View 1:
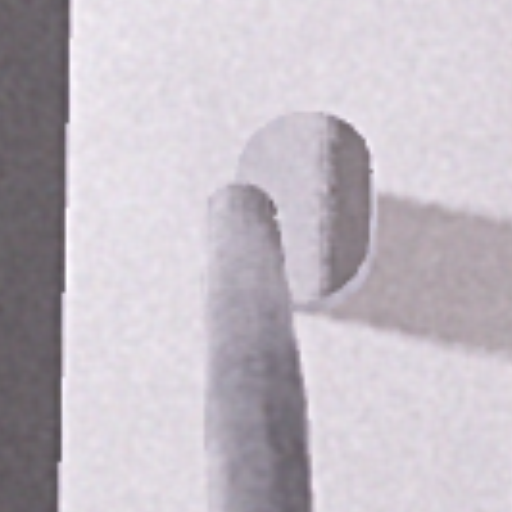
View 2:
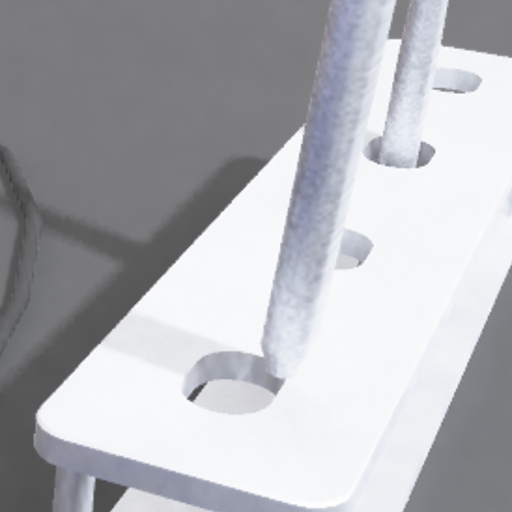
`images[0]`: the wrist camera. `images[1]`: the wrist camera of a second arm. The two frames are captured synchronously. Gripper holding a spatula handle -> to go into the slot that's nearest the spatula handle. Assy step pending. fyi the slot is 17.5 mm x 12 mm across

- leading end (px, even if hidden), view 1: (237, 239)
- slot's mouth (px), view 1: (305, 213)
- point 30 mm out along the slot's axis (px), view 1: (341, 292)
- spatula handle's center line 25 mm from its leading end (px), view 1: (245, 323)
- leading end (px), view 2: (284, 366)
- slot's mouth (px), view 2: (233, 381)
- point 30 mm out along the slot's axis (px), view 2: (266, 160)
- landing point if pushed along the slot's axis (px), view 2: (280, 386)
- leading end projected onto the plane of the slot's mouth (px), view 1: (235, 232)
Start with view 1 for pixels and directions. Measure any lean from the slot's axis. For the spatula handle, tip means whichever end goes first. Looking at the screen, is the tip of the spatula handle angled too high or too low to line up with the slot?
Too high
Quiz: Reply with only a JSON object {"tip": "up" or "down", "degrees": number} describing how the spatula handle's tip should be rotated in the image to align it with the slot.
{"tip": "down", "degrees": 3}
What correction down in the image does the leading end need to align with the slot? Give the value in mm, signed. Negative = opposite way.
-2
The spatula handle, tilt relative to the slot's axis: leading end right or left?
right
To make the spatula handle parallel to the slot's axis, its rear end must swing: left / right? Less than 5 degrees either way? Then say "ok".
ok
